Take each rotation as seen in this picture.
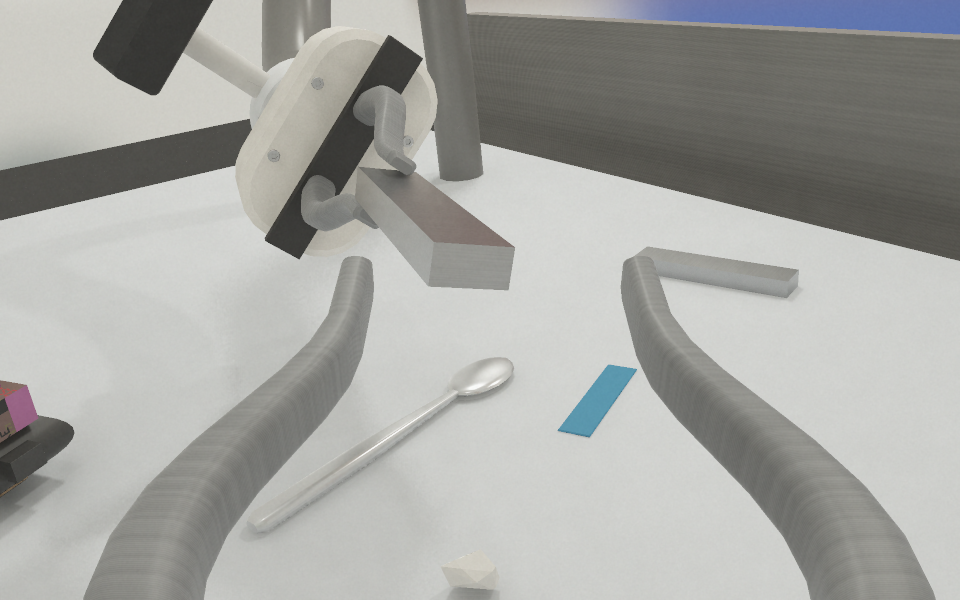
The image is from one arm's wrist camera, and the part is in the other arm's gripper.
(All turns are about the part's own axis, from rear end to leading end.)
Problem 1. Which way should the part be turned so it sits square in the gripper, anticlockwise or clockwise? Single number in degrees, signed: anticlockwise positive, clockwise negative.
-26
